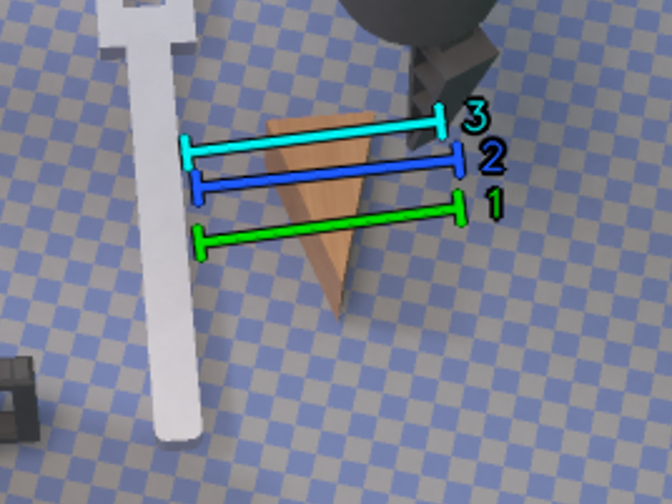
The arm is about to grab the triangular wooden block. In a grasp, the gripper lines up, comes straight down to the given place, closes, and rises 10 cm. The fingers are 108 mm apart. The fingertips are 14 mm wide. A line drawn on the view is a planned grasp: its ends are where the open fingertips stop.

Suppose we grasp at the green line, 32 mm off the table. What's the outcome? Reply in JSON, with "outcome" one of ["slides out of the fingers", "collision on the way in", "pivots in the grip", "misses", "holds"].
{"outcome": "holds"}
